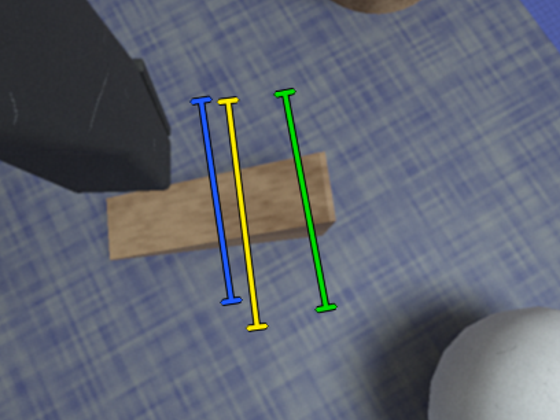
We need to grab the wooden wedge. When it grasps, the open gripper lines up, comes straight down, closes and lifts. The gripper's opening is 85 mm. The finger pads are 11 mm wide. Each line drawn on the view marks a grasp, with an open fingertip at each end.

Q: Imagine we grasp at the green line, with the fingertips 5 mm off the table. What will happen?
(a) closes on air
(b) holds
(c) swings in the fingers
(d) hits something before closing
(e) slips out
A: b
